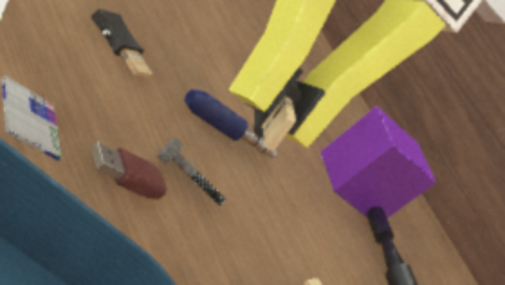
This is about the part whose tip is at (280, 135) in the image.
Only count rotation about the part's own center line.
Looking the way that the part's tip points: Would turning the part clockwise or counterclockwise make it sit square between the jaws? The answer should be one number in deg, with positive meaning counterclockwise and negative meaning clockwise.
12

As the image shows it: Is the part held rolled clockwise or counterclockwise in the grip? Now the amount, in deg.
12° counterclockwise
